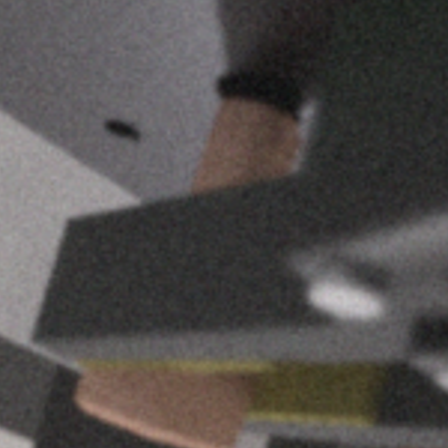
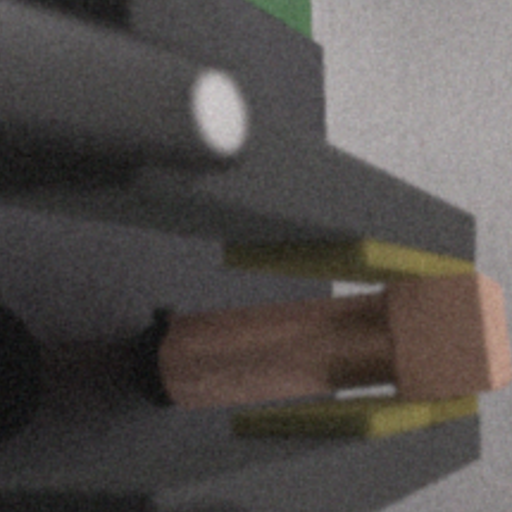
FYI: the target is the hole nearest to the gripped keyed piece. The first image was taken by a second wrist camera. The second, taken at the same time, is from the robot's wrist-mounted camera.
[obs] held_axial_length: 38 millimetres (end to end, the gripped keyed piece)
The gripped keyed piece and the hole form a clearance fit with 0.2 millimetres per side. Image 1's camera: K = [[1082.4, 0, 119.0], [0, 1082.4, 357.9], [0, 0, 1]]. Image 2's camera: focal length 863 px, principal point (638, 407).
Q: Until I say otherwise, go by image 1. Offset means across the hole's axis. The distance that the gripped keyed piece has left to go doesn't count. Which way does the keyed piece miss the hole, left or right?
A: right
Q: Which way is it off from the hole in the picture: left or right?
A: Right
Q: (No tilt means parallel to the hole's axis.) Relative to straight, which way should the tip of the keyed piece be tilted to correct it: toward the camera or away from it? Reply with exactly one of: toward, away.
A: away
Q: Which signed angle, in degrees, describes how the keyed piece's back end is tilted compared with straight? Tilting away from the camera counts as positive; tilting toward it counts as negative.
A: +13°
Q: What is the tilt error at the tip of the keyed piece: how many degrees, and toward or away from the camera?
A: 13° toward the camera
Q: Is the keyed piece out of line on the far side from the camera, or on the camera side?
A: On the camera side, 1.4 mm.
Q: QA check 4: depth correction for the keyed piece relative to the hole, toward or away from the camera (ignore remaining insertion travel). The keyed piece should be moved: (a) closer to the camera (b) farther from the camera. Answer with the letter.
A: b
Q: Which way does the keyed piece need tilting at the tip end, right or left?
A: Left
